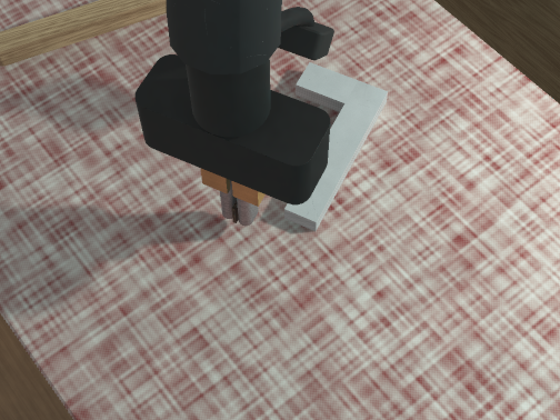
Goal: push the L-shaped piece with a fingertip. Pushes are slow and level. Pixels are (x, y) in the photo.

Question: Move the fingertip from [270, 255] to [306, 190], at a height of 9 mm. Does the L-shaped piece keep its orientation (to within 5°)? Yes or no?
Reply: Yes

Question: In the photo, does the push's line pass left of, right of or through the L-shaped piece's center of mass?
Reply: Through it

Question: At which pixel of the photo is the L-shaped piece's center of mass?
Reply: [335, 136]
